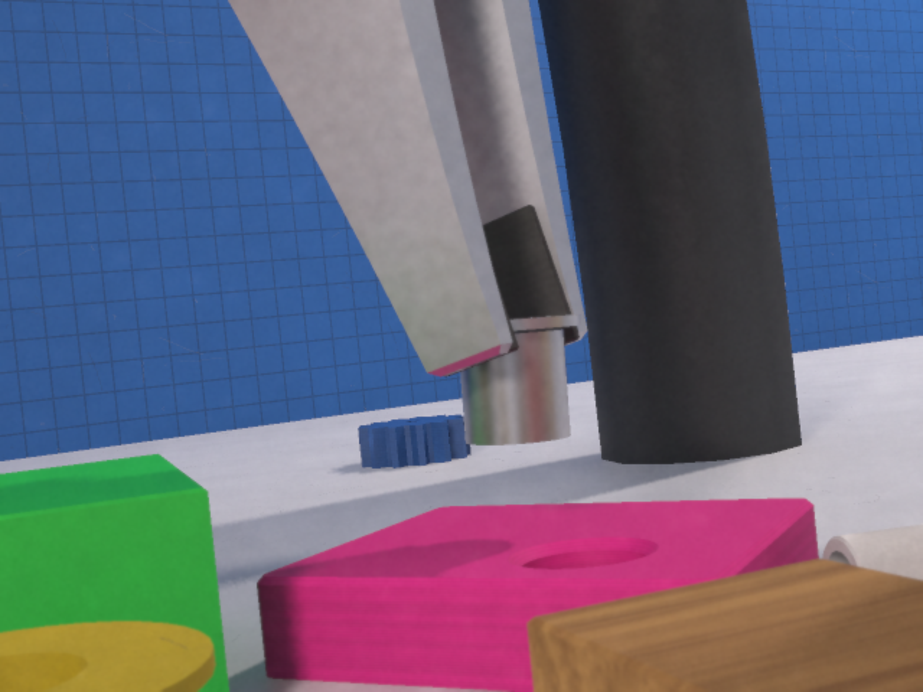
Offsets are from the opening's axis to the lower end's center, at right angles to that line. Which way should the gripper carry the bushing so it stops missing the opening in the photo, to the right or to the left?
It should carry it to the right.

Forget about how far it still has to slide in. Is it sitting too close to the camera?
No

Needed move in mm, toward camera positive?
26 mm

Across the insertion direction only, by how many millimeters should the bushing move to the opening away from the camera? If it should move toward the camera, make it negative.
-26 mm

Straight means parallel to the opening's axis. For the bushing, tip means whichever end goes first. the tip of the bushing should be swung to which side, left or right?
right
